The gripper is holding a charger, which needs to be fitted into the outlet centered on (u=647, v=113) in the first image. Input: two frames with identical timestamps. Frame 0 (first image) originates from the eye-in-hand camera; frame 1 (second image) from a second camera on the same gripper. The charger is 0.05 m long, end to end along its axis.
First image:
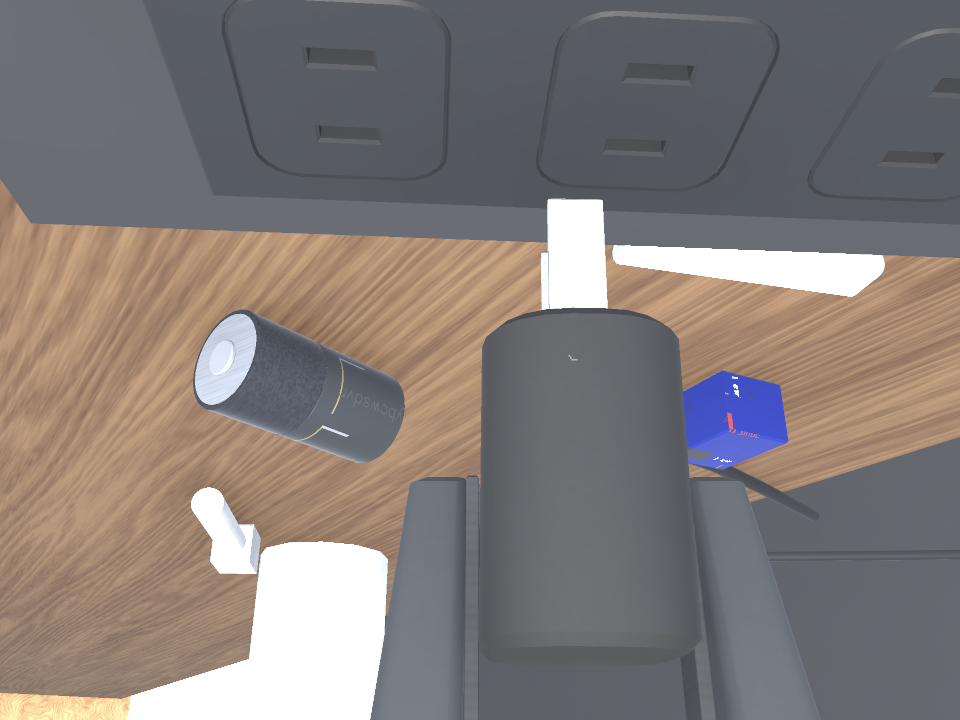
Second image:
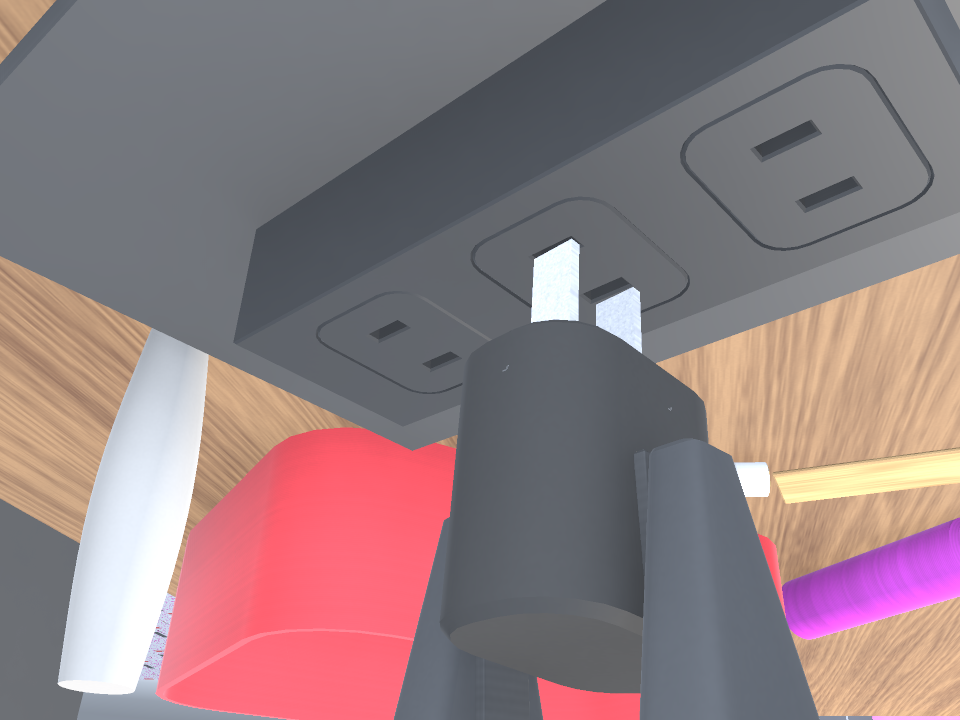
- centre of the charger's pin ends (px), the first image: (569, 228)
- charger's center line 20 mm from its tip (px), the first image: (574, 381)
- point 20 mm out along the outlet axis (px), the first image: (661, 259)
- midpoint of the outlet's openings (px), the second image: (581, 271)
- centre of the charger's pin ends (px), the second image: (587, 273)
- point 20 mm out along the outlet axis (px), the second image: (585, 389)
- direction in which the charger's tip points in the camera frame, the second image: [0.07, -0.83, 0.55]
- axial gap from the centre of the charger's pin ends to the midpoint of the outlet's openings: 9.7 mm
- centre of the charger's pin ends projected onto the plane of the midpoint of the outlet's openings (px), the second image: (586, 216)
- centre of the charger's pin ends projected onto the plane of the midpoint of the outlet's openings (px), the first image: (566, 163)

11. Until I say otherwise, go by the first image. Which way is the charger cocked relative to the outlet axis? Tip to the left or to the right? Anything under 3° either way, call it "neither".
neither

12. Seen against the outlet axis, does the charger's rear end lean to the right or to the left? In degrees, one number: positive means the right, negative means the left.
-1

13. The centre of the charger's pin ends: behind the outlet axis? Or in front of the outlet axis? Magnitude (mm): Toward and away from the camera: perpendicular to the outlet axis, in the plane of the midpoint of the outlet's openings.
8.1 mm behind

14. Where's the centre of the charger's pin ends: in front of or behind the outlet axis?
behind

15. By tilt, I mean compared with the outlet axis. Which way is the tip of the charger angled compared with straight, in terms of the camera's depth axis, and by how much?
Toward the camera, 3°

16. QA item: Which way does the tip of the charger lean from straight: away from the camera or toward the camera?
The tip leans 3° toward the camera.

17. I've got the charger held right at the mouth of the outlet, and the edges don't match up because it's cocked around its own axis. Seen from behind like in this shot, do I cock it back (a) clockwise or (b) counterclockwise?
a

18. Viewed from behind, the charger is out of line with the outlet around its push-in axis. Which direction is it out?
Counterclockwise

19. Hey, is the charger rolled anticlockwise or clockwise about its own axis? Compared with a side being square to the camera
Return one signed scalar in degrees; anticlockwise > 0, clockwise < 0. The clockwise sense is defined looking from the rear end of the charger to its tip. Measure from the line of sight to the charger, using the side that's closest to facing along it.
-6

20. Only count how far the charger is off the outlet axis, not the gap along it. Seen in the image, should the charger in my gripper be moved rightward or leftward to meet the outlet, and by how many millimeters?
Rightward, 10.1 mm

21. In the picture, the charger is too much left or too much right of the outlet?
Too much left
